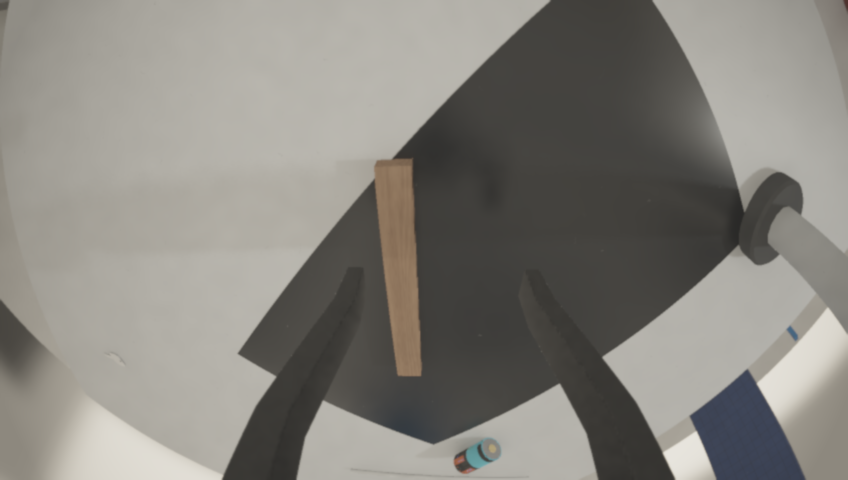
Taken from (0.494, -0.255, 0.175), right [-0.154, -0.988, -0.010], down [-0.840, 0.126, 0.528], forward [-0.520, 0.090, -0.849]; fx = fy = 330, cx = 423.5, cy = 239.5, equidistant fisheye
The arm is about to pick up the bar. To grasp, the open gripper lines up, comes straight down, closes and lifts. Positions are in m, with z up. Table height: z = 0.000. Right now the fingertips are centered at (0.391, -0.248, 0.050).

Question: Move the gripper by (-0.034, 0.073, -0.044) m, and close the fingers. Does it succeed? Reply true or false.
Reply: false

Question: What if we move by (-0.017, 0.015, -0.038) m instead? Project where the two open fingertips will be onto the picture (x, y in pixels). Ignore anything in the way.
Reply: (358, 267) and (483, 269)

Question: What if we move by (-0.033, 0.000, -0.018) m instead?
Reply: (384, 305) and (513, 306)

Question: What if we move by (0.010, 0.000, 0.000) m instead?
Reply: (359, 265) and (521, 267)

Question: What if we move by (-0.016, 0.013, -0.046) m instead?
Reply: (363, 257) and (485, 259)

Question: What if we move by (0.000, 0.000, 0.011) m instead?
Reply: (361, 296) and (526, 298)

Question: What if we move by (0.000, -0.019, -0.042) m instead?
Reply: (406, 233) and (534, 235)
